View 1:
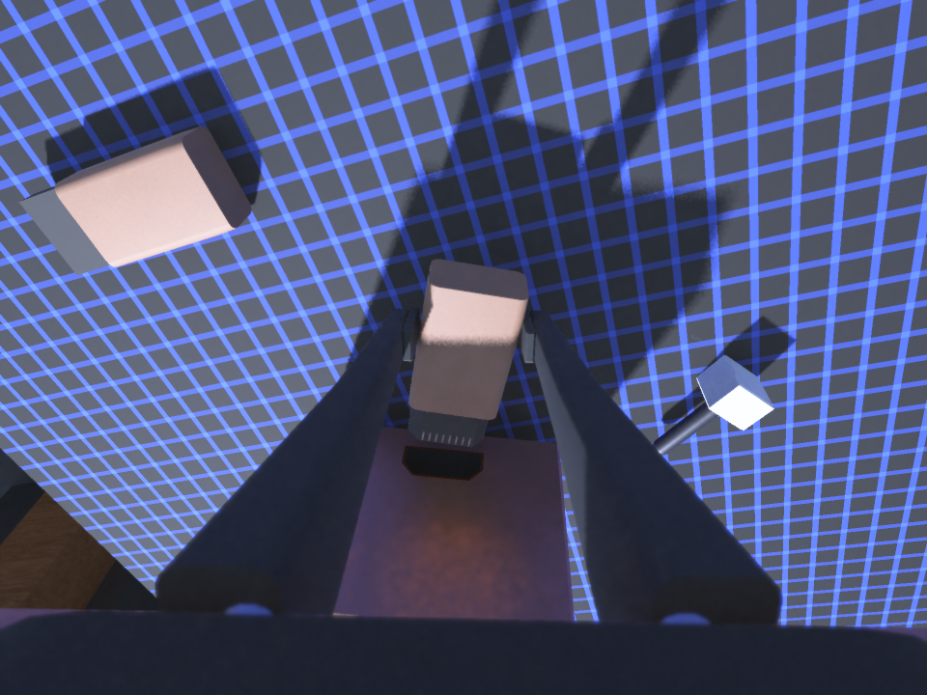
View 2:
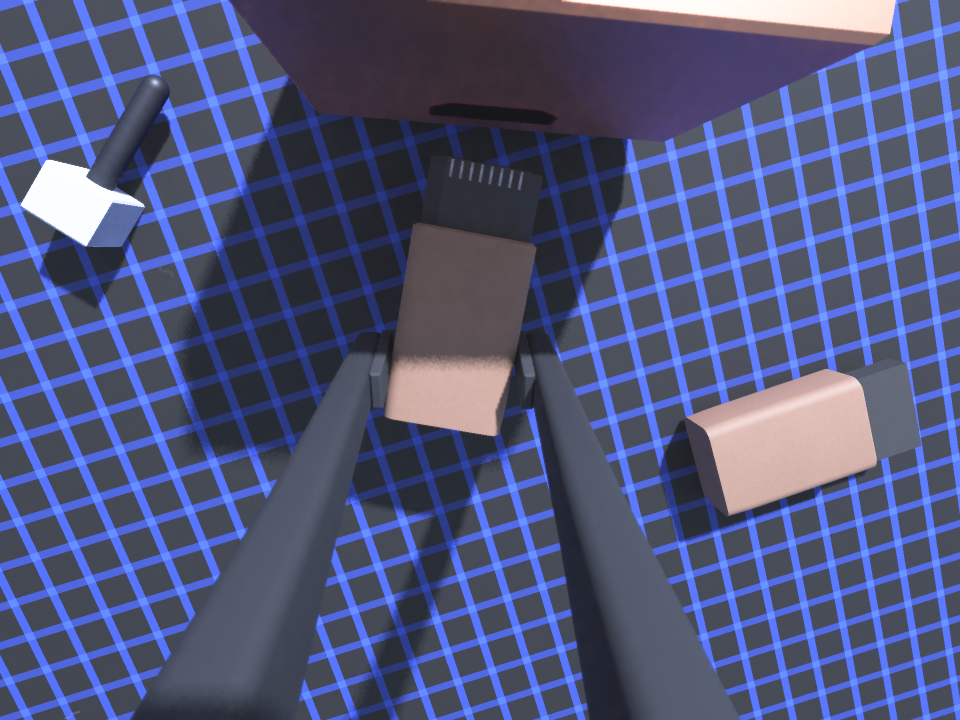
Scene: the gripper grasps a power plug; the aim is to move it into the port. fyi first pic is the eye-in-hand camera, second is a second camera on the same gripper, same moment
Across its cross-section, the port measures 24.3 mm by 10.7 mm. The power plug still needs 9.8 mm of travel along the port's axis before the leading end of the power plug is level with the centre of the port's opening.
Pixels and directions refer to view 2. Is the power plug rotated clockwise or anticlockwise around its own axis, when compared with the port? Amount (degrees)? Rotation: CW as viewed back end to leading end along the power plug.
anticlockwise, 3 degrees

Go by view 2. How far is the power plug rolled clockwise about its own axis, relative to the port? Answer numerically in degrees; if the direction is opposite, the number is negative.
-3

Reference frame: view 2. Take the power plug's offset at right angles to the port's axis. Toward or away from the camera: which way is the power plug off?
Away from the camera

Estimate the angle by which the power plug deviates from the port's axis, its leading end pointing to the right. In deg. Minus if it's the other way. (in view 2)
+7

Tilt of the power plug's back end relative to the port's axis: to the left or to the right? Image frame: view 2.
left
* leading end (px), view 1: [445, 432]
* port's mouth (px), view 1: [442, 463]
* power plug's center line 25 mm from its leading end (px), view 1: [459, 371]
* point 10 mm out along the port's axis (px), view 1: [443, 441]
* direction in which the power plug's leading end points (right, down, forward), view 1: [-0.17, 0.80, 0.58]
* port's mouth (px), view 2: [493, 113]
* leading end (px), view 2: [487, 166]
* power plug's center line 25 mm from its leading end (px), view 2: [466, 283]
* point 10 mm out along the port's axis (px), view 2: [490, 164]
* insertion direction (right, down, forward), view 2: [0.06, -0.98, -0.17]
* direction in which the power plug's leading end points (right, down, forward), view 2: [0.18, -0.97, -0.17]
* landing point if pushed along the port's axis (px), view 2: [490, 117]
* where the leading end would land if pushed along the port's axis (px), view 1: [444, 454]
